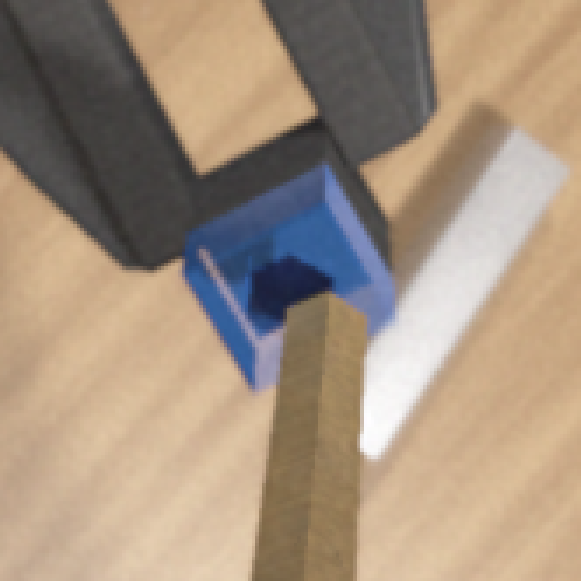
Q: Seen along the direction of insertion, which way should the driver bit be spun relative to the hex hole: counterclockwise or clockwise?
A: It should be spun counterclockwise.

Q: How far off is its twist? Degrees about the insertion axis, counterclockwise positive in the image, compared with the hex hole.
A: -4

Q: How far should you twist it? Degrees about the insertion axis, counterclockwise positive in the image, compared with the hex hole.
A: +4

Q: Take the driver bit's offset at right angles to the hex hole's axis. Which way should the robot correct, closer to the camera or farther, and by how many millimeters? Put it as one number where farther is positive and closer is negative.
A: +1.7 mm

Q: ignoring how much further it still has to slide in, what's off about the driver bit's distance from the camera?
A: it's too close

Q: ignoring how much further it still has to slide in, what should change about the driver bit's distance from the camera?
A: make it farther

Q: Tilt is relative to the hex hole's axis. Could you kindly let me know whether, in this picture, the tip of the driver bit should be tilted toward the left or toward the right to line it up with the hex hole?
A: The tip should be tilted toward the left.

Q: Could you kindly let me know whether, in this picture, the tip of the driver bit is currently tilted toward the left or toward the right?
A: The tip is tilted toward the right.

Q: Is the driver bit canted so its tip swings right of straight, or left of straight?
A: Right

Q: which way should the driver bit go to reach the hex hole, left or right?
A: left

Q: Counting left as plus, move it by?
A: 2.6 mm

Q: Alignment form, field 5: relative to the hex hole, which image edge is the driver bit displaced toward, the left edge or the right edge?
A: Right edge
